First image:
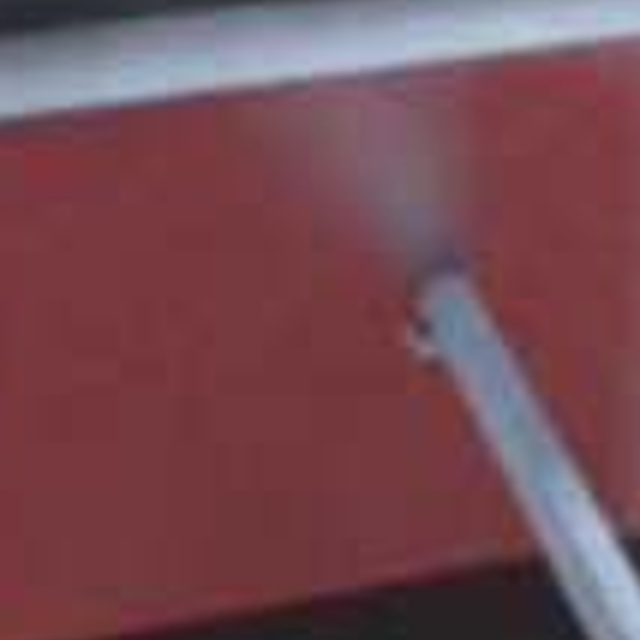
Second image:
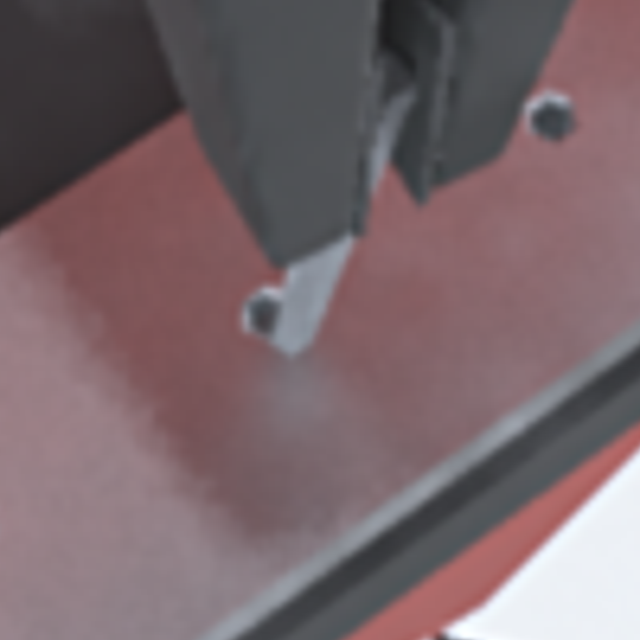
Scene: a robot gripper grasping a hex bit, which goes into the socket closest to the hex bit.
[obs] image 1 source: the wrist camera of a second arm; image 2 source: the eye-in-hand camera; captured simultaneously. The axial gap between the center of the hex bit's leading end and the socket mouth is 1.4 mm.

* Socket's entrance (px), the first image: (440, 324)
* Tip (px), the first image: (446, 300)
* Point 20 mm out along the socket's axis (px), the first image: (547, 571)
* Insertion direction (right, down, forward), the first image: [-0.31, -0.41, 0.86]
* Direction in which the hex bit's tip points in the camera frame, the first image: [-0.30, -0.28, 0.91]
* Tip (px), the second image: (290, 333)
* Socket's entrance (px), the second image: (269, 314)
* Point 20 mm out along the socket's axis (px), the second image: (267, 210)
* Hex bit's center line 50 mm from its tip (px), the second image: (373, 112)
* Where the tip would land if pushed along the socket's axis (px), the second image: (290, 340)
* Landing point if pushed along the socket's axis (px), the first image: (439, 284)
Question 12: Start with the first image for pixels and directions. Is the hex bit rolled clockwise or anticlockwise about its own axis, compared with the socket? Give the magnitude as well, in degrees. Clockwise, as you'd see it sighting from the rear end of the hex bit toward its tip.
Hard to tell from this view: somewhere between 26 degrees clockwise and 3 degrees anticlockwise. A closer look or another angle would help.
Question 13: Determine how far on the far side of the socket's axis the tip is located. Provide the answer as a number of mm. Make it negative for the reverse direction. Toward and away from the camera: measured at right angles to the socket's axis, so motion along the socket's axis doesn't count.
-2.4
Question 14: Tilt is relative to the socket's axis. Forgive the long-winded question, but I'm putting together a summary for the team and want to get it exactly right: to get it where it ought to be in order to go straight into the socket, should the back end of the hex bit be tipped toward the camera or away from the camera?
Away
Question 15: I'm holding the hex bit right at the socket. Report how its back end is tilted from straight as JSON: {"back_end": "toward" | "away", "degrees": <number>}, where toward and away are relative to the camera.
{"back_end": "toward", "degrees": 7}
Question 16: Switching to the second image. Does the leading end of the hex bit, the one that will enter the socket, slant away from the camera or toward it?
away
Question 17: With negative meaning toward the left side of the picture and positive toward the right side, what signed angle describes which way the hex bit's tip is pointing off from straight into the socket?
-5°
